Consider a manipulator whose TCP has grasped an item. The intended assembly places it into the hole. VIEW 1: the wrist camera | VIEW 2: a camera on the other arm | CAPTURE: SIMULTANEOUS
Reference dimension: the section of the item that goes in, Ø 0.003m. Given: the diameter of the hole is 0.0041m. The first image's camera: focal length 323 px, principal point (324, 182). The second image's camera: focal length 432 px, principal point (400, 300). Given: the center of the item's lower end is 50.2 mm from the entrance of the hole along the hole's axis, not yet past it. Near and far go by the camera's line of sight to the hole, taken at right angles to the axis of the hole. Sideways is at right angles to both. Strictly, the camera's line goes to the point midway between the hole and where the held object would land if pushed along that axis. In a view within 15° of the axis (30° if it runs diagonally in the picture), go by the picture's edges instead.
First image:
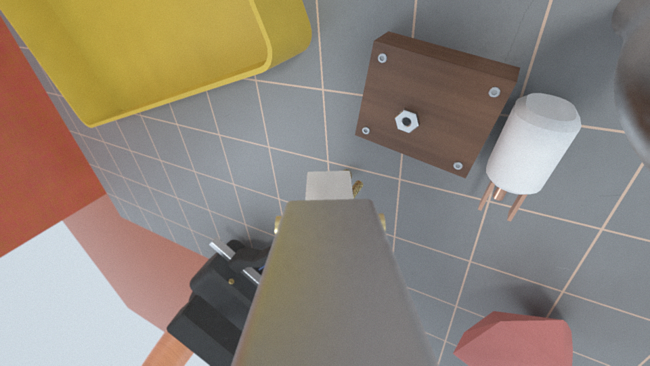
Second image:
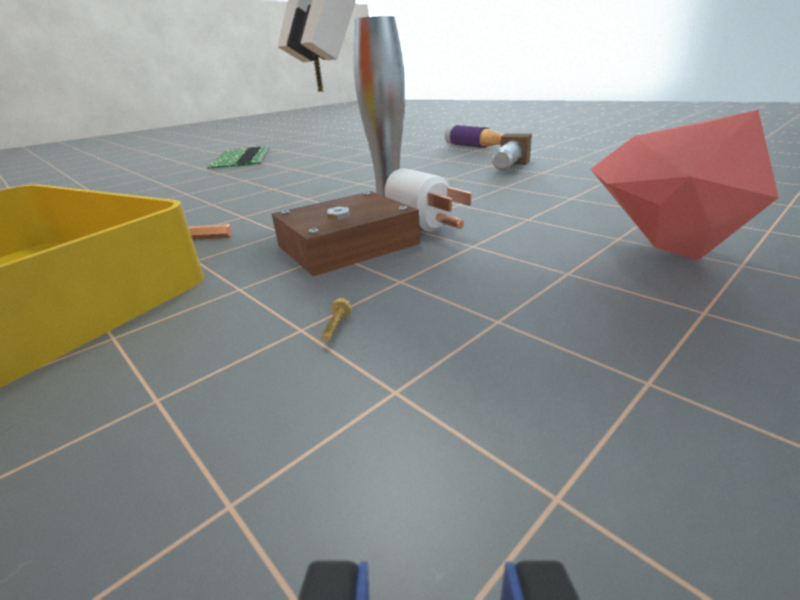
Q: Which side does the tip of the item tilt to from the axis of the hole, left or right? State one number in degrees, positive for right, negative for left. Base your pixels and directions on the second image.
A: 0.1

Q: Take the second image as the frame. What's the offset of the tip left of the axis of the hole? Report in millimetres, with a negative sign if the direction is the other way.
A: 0.2

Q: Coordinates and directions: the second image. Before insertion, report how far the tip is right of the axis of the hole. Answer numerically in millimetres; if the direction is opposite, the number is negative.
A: -0.2
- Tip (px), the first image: (359, 183)
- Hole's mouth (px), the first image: (406, 122)
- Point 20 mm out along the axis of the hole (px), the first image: (390, 142)
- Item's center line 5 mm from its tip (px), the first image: (353, 191)
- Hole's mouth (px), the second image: (337, 210)
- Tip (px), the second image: (320, 91)
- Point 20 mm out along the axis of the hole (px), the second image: (331, 166)
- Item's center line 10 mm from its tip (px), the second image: (317, 64)
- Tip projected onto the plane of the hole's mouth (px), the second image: (337, 210)
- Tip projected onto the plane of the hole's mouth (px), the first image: (405, 122)

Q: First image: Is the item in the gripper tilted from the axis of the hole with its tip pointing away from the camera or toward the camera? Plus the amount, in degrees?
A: Away, 0.1°
